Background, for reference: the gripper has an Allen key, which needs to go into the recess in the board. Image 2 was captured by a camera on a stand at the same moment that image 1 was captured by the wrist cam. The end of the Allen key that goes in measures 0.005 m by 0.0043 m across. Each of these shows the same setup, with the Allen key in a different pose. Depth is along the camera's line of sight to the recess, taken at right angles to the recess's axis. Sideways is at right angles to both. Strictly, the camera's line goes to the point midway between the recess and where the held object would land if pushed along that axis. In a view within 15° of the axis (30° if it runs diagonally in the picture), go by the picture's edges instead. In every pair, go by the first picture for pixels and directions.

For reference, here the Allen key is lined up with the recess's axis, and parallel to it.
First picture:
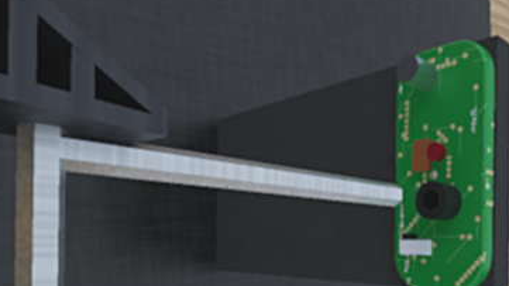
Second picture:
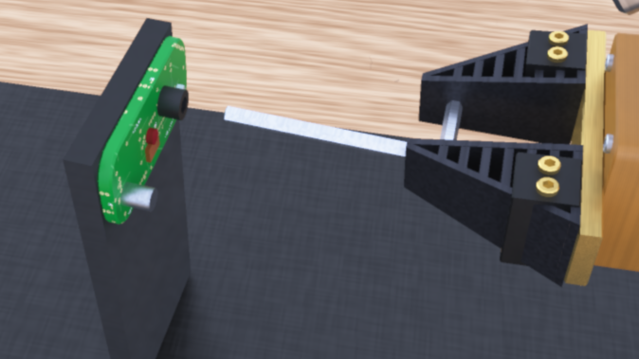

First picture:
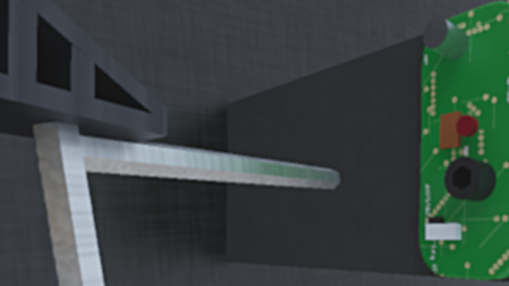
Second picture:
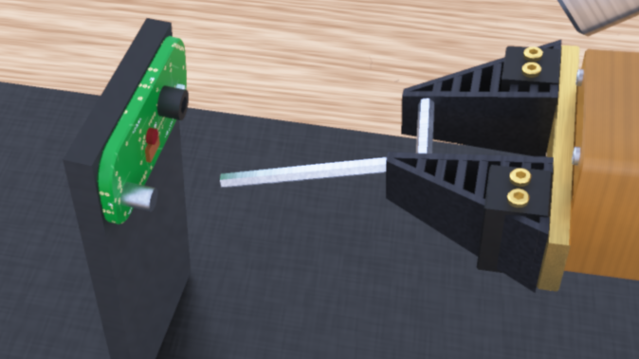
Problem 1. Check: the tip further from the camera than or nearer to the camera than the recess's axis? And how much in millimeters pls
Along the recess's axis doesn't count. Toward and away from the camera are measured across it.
29.6 mm further
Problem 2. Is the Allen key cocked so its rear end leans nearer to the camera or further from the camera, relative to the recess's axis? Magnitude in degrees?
20° nearer
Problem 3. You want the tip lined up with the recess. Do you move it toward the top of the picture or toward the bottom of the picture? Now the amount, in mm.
5.3 mm up
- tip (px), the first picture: (332, 179)

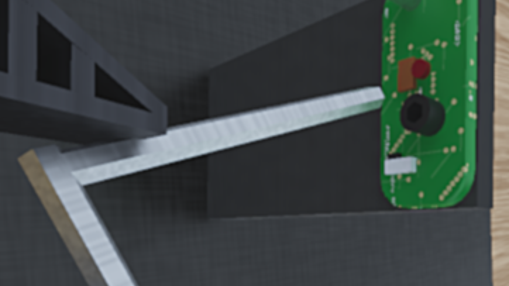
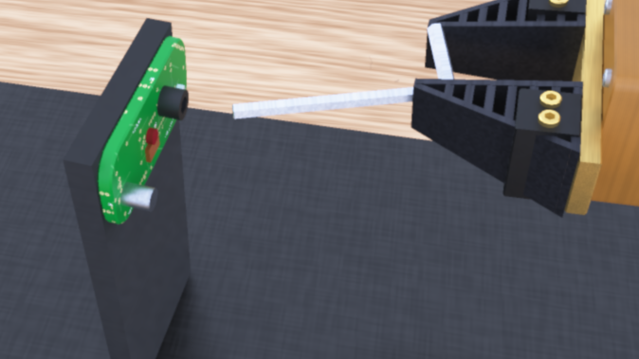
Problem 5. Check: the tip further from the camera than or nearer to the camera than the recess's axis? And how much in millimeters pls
1.2 mm nearer
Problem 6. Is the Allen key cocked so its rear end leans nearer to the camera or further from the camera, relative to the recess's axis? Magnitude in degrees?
12° nearer
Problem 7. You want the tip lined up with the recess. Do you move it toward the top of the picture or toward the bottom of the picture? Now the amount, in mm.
0.4 mm down
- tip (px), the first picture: (376, 97)

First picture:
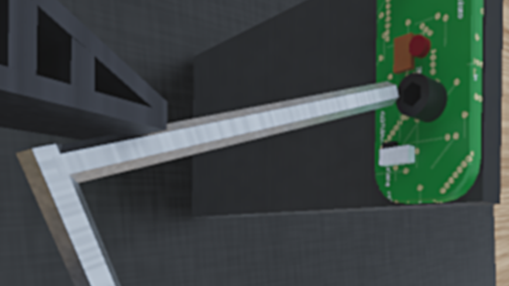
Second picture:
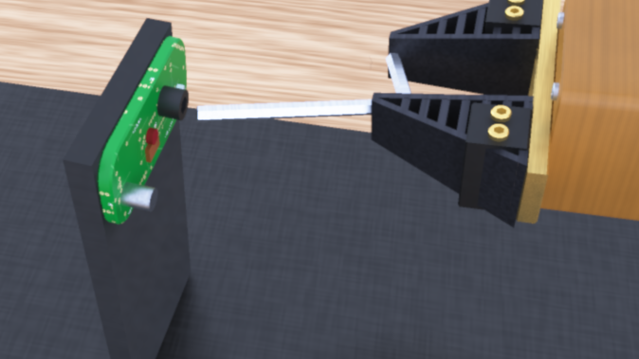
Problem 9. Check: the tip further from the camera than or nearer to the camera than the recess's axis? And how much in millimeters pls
2.4 mm further
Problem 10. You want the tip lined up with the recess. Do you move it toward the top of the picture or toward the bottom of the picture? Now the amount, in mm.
1.4 mm up
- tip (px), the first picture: (390, 93)

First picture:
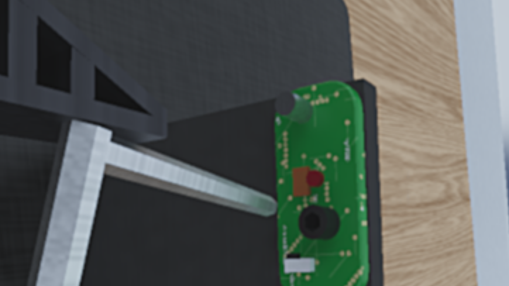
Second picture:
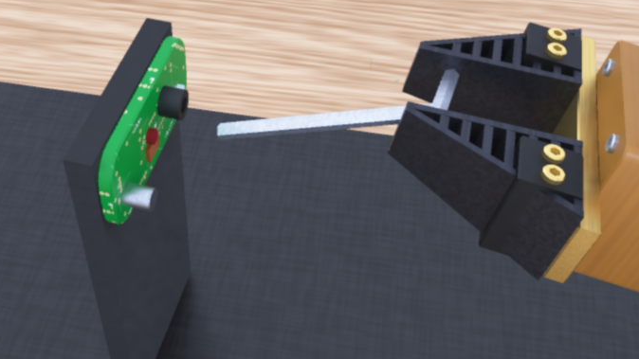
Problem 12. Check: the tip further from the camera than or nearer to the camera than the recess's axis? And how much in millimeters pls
5.1 mm further
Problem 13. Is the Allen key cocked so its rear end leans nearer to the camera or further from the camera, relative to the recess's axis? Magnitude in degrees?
21° nearer
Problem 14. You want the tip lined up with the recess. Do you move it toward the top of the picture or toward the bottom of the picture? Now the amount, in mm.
2.7 mm down
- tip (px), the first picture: (268, 206)

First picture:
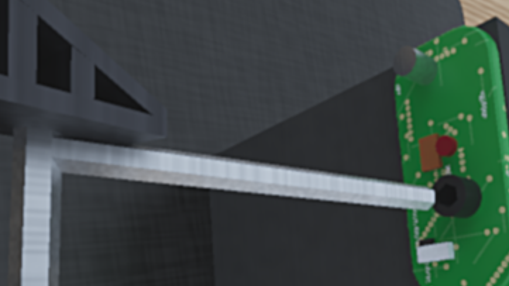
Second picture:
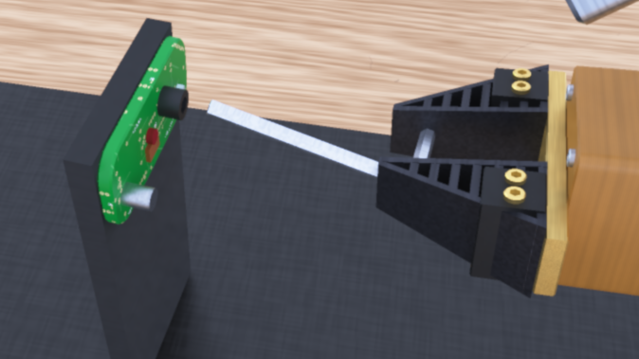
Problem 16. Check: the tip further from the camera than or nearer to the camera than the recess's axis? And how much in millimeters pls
0.5 mm nearer
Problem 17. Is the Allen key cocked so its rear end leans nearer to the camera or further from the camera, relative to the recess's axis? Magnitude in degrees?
10° further
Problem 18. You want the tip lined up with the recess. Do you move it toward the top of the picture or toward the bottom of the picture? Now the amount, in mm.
1.3 mm up
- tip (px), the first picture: (428, 198)
